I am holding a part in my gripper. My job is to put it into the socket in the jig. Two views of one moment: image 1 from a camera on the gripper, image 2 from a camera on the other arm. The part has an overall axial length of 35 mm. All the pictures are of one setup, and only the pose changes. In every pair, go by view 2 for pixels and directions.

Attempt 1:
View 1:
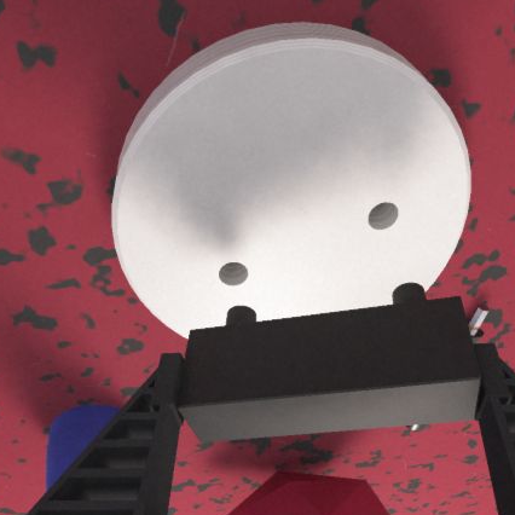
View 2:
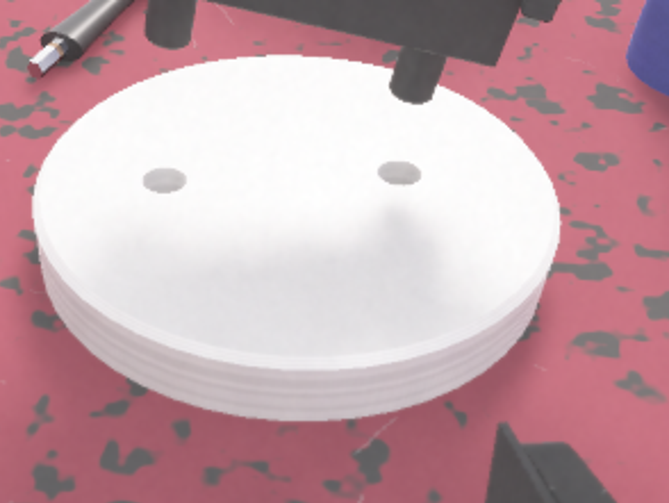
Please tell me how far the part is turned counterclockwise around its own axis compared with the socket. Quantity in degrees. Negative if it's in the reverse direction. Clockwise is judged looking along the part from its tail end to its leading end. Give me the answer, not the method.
-7.3

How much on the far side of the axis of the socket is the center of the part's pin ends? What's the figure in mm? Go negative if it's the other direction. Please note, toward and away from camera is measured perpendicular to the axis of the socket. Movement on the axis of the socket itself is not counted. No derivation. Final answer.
+6.6

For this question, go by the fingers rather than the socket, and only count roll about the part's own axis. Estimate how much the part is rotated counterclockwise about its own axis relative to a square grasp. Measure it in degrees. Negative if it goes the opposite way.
+7.4

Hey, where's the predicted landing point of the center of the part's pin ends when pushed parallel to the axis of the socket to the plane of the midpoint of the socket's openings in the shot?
x=282, y=157

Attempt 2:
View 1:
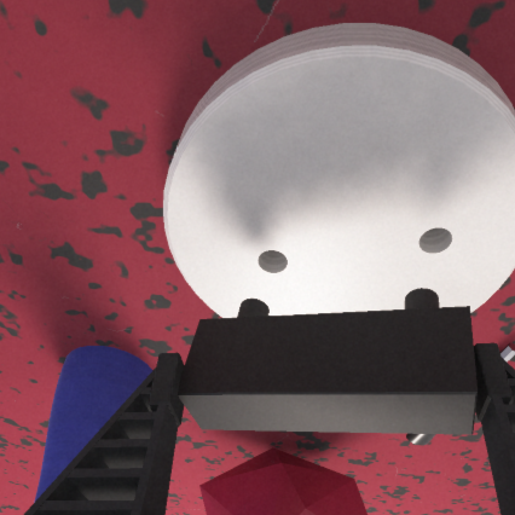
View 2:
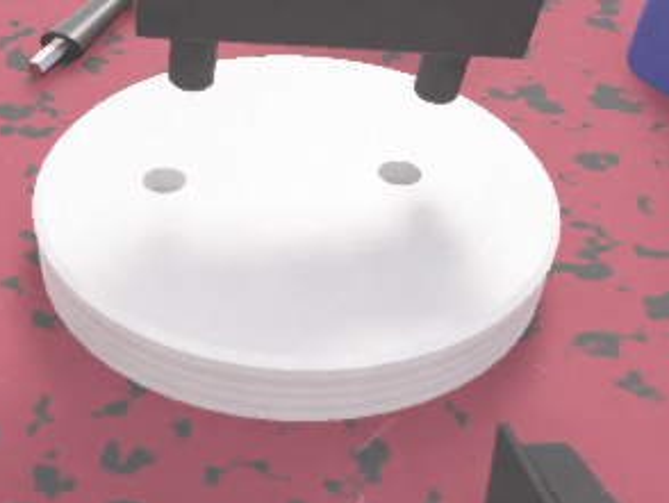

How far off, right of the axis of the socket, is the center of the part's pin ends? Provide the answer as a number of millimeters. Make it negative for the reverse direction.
+4.6

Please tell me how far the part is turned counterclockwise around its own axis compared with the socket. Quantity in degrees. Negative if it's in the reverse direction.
+0.9

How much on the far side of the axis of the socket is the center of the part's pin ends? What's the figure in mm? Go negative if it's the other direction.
+4.8

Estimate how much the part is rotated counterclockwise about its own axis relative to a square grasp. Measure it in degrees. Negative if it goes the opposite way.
+9.0

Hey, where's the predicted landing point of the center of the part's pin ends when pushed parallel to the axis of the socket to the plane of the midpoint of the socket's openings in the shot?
x=307, y=163
